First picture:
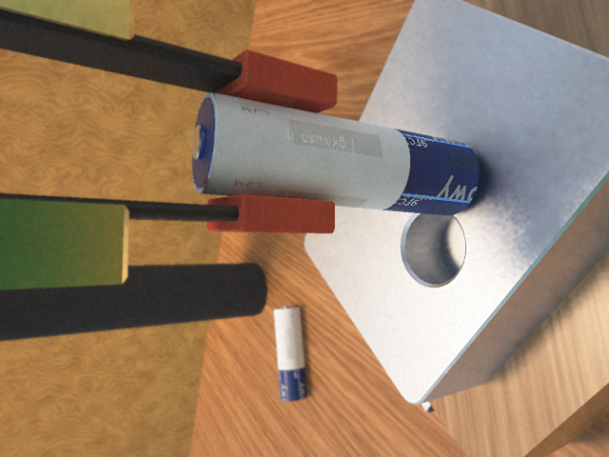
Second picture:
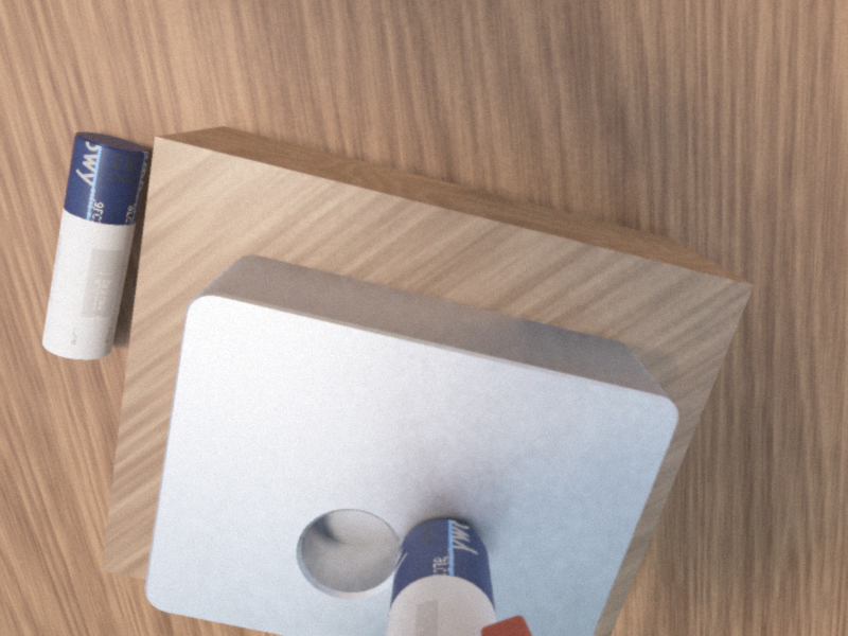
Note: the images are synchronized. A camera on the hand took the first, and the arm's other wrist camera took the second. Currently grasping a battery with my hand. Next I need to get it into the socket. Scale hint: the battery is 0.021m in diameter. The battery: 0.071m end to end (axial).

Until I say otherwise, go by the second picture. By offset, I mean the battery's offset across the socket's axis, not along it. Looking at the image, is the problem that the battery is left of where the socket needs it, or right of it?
It's right of it.
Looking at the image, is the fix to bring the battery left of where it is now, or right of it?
The fix is to bring it left.
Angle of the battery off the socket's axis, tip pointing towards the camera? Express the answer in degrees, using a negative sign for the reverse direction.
-7.7
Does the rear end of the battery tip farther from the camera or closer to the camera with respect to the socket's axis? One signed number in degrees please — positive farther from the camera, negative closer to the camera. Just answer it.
-7.7
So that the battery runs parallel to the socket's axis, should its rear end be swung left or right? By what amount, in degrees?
right, 1.9°
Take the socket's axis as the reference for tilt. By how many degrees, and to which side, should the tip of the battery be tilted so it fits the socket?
1.9° to the left
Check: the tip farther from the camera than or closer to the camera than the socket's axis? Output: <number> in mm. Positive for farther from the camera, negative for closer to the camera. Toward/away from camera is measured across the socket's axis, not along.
-1.5
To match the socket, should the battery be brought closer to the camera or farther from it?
Farther
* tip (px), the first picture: [450, 178]
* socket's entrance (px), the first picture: [430, 246]
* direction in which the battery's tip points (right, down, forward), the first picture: [0.89, 0.06, 0.45]
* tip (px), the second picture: [442, 561]
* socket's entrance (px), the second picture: [349, 555]
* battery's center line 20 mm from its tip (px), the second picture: [442, 614]
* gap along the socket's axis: 2.4 mm
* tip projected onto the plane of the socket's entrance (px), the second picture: [442, 555]
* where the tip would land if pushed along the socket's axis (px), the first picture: [455, 179]
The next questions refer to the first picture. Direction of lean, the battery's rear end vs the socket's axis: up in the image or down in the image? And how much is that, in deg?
up, 1.3°
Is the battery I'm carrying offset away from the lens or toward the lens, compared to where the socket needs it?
It's offset toward the lens.
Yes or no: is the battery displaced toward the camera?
Yes
